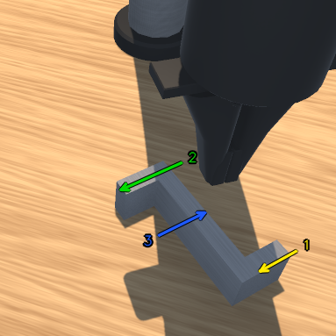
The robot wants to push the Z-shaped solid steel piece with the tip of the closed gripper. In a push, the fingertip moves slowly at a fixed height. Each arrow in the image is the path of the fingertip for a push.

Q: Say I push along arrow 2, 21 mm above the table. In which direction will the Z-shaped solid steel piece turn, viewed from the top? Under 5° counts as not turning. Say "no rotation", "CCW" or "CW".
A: CCW
